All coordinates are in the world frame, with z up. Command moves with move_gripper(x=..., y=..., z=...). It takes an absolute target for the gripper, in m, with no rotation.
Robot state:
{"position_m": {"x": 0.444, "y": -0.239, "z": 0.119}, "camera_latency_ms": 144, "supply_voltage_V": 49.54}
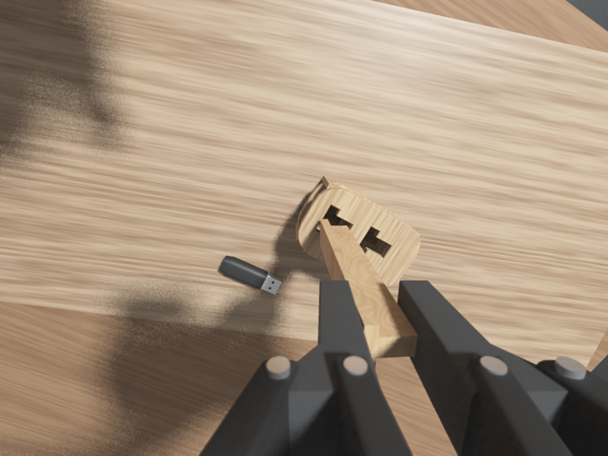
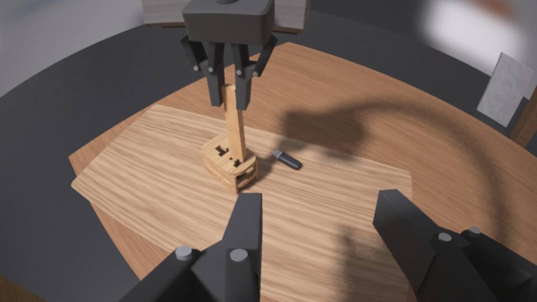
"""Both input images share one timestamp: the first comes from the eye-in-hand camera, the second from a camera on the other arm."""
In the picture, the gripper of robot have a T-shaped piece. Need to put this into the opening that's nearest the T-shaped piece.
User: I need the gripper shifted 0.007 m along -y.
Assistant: move_gripper(x=0.444, y=-0.246, z=0.119)
